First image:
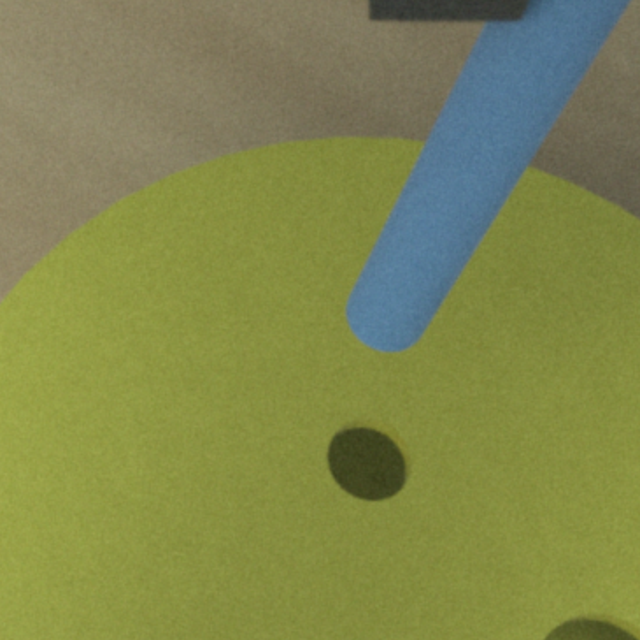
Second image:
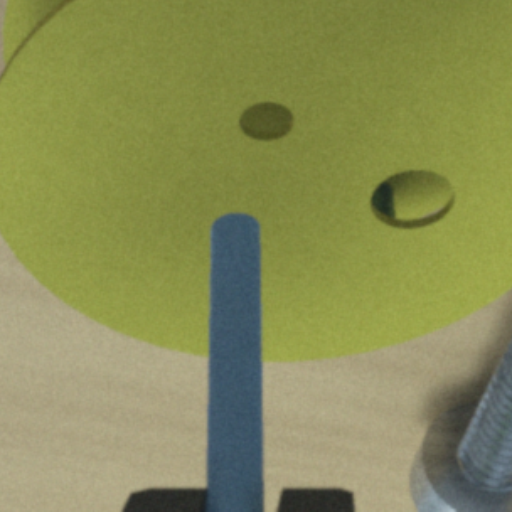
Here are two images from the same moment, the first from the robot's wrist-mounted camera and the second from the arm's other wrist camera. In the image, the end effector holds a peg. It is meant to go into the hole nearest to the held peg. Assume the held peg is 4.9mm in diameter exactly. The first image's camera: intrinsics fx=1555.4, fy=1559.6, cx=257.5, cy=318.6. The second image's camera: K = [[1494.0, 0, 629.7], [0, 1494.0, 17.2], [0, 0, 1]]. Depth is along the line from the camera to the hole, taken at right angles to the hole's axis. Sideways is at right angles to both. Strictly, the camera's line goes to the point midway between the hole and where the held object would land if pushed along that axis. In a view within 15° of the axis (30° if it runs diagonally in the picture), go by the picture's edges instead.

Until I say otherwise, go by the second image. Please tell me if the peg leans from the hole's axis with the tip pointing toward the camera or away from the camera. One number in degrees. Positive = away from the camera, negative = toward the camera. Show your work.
If it were straight, the peg would be seen about 47° from end-on
It's seen about 47° from end-on
Its rear end leans 47 - 47 = 0°
=> 0

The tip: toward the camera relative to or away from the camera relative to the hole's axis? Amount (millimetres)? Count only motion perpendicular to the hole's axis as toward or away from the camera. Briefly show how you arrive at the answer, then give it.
The second image: tip at (235,229), hole at (266,121)
The first image: tip at (386,314), hole at (369,459)
Let g be the gap along the axis, d the offset away from the second image's camera, and s the offset to the right in the second image
s ≈ -3.3 mm
In the second image it looks 10.8 mm out along the axis: 0.69 g + 0.73 d + 0.01 s = 10.8
In the first image it looks 7.7 mm out along the axis: 0.41 g - 0.81 d + 0.42 s = 7.7
Solving: g = 18.0 mm, d = -2.1 mm
=> toward, 2.1 mm
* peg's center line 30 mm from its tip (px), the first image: (555,12)
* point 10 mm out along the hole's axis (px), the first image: (405,406)
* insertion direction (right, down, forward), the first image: [-0.16, 0.42, 0.89]
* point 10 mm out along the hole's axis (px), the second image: (268,185)
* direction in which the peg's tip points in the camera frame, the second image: [-0.20, -0.64, 0.75]
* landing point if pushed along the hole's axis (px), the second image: (236,108)
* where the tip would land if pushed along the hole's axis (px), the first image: (325,424)

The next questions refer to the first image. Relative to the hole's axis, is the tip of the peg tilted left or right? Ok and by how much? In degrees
0 deg
